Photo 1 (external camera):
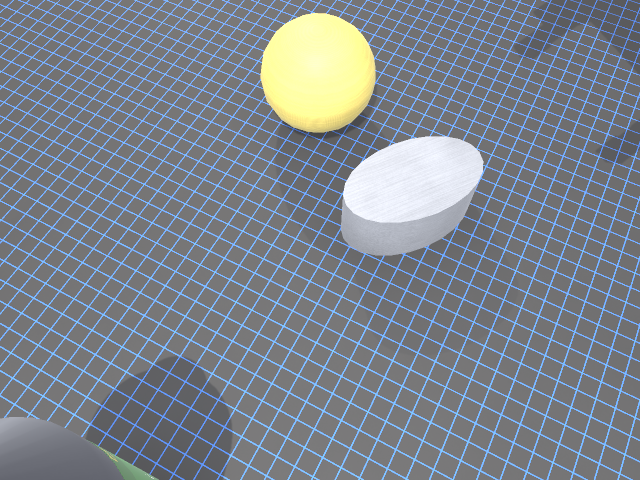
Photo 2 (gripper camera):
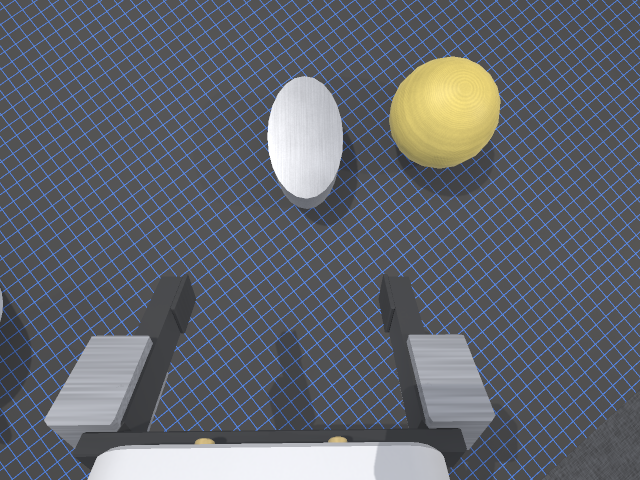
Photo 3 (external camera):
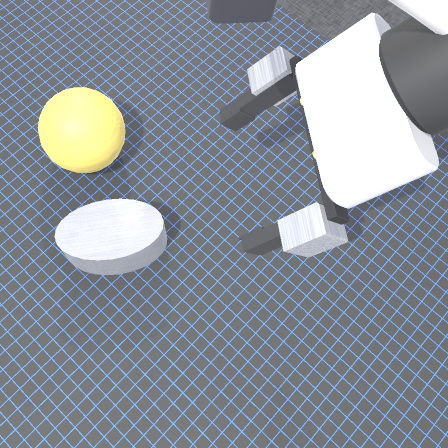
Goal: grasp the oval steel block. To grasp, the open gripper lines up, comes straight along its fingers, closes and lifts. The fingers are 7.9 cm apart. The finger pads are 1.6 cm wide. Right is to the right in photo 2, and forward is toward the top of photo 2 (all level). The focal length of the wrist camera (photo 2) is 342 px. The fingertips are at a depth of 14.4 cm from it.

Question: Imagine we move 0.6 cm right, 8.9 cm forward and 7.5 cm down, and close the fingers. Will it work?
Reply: Yes

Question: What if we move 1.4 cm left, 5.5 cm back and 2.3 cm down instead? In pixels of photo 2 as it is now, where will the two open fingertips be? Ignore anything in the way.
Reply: [174, 403] and [342, 401]

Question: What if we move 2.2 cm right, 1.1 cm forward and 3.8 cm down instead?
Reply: [259, 261] and [406, 261]

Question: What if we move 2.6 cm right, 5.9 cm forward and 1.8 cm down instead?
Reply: [263, 163] and [424, 164]
